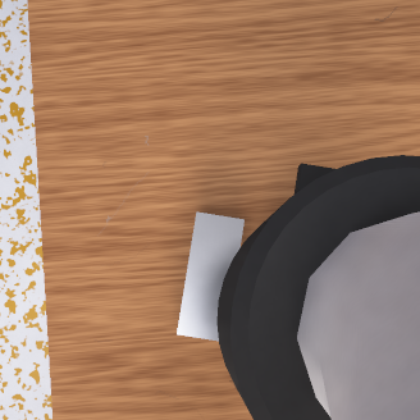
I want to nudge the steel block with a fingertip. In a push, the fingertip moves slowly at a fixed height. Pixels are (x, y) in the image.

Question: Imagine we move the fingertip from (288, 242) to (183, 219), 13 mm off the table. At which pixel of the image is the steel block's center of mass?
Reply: (209, 277)

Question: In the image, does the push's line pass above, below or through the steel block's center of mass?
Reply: Above it

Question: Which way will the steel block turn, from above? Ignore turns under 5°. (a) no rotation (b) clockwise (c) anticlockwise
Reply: c
